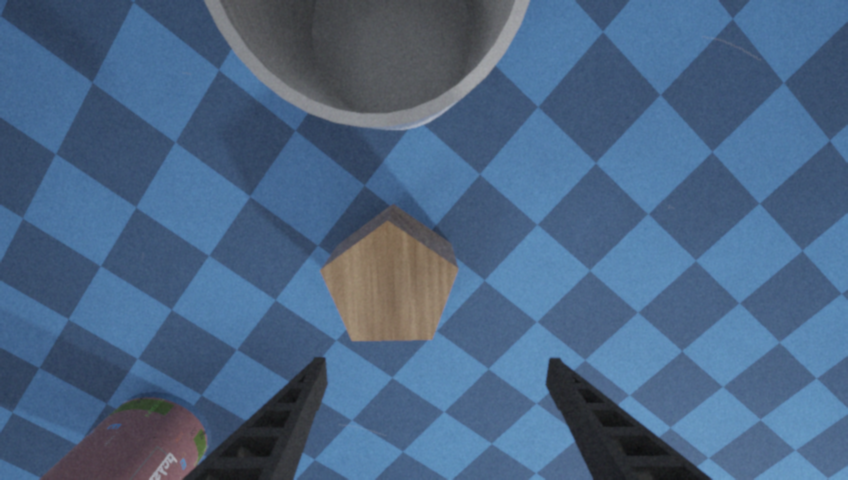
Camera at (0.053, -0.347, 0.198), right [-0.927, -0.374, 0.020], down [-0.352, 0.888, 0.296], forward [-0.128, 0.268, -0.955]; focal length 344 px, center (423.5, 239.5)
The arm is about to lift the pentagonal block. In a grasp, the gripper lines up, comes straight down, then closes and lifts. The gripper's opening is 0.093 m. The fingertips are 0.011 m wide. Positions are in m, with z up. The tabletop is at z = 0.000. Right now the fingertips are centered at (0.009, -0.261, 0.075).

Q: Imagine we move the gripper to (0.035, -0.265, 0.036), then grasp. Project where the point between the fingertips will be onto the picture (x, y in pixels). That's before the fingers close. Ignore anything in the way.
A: (390, 300)

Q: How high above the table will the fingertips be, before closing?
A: 0.036 m

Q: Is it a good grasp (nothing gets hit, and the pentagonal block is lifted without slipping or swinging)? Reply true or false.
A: true
